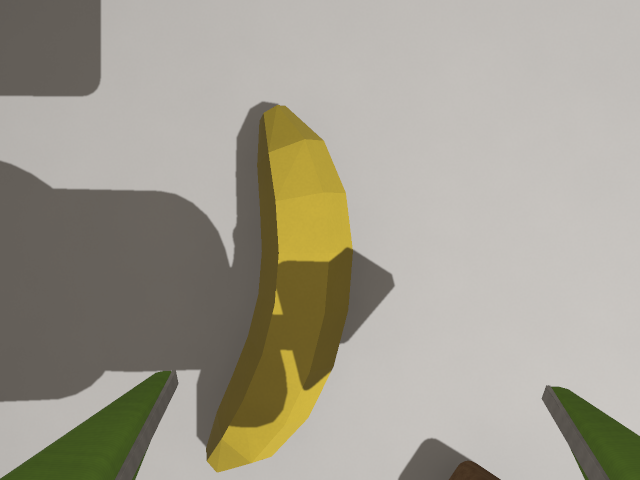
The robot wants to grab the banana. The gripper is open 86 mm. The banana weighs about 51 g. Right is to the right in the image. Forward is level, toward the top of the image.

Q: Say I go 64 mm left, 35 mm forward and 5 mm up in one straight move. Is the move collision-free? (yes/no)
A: yes
